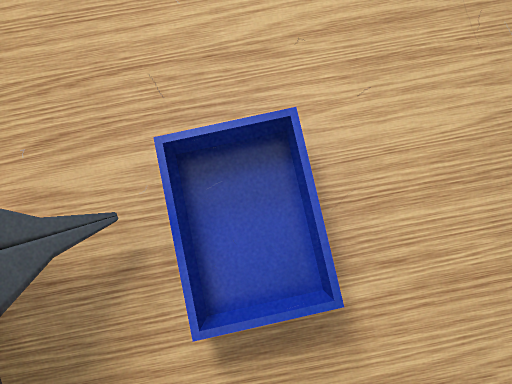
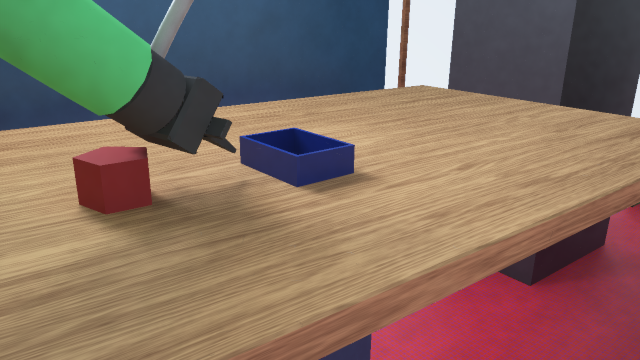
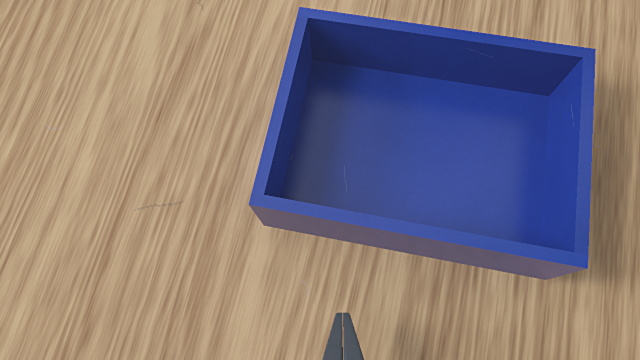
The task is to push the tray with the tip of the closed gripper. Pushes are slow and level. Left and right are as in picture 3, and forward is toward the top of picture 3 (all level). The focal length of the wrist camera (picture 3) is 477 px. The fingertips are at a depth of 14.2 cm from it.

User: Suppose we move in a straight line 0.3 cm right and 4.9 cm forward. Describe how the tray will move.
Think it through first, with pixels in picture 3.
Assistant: The push goes from [342, 316] to [348, 162].
In picture 3, it goes mostly up.
The center of mass is at [419, 146]. Projected to the push's height, it's at [425, 130].
The push's line passes left of the center of mass.
Pushing up, left of the center of mass, turns it clockwise.
Answer: It slides, and turns clockwise by about 15° (seen from above).

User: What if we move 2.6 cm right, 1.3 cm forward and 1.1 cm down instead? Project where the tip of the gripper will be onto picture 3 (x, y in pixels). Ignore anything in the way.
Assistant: [421, 276]

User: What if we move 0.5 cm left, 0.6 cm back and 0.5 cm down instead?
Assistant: [326, 337]

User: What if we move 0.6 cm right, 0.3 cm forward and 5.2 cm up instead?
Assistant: [371, 293]
